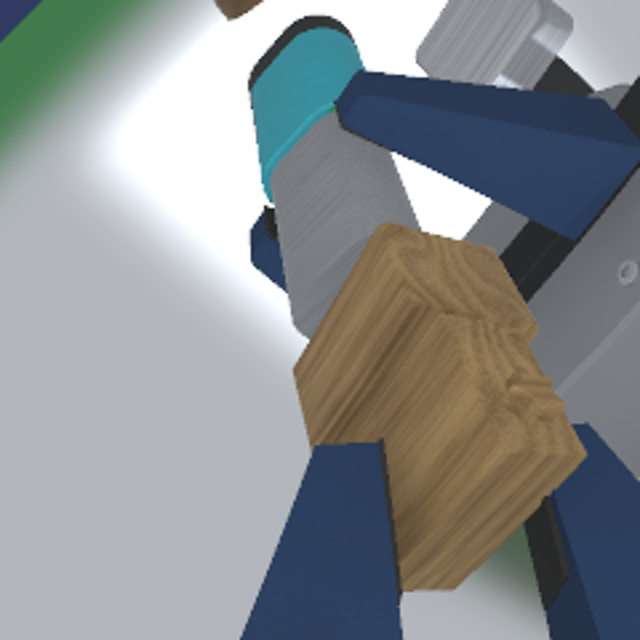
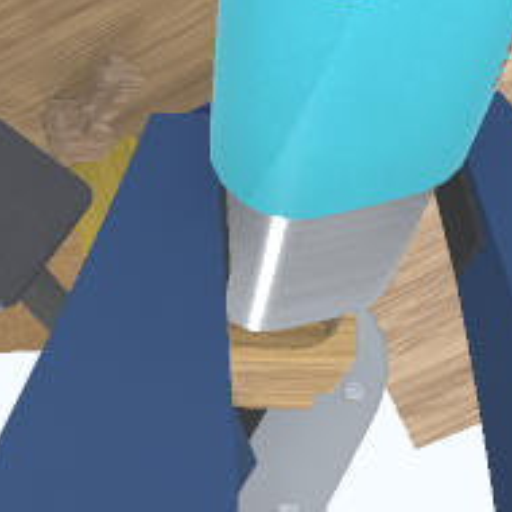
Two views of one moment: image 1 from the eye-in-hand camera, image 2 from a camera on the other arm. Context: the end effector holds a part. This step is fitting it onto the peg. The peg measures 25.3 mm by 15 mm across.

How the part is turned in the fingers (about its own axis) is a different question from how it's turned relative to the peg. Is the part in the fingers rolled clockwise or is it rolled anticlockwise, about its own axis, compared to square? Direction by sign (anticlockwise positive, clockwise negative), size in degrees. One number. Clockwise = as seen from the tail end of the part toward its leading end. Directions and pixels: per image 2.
-24
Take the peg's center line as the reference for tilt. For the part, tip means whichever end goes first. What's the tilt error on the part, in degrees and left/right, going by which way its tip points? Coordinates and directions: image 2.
2° right
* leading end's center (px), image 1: (391, 313)
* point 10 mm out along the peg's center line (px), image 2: (293, 303)
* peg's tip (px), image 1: (361, 290)
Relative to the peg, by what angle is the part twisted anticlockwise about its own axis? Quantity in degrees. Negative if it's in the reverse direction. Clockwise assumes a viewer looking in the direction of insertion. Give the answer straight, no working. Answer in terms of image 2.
16
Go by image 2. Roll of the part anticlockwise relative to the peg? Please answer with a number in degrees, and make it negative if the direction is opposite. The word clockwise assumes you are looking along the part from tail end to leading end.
16
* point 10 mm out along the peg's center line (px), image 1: (373, 336)
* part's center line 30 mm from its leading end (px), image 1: (457, 482)
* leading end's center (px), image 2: (258, 303)
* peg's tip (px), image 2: (302, 277)
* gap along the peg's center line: 10 mm
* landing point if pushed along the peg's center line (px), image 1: (377, 266)
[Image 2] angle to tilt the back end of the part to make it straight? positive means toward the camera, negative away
-3°
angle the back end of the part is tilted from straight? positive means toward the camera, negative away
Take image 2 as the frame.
+3°
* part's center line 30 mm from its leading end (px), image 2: (236, 367)
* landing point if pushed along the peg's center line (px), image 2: (264, 277)
